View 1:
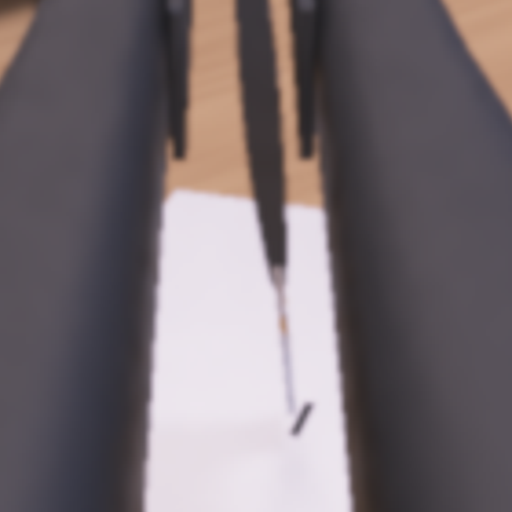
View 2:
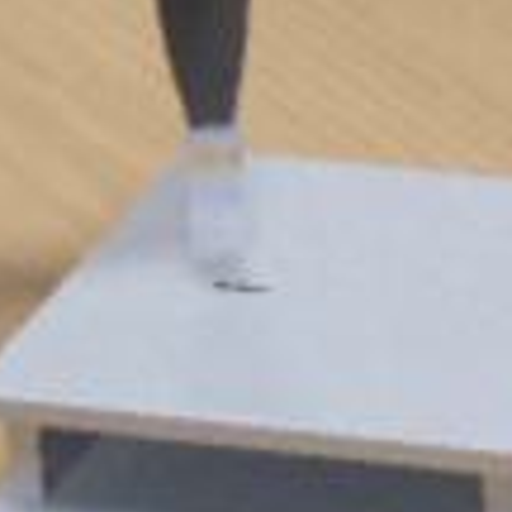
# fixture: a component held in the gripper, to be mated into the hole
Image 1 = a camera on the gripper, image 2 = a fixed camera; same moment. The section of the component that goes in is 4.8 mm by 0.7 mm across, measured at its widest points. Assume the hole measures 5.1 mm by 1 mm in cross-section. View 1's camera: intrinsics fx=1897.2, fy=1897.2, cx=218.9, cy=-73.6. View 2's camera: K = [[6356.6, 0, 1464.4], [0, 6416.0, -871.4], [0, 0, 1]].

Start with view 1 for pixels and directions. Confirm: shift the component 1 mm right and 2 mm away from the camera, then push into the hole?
Not yet. Swing the component's top 3° right, pivoting on its bottom. Twist it 19° clockwise, as seen from its top. Then make that move, and guide it straight in.
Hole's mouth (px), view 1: (302, 418)
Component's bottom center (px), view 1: (291, 399)
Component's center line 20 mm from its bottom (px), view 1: (270, 192)
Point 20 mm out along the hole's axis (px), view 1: (294, 215)
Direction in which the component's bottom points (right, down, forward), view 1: [0.10, 0.93, 0.36]
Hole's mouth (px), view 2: (239, 287)
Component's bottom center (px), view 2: (220, 253)
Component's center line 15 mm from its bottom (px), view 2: (210, 96)
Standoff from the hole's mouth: 3 mm
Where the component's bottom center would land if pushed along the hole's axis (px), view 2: (222, 284)
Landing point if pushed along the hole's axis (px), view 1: (292, 429)
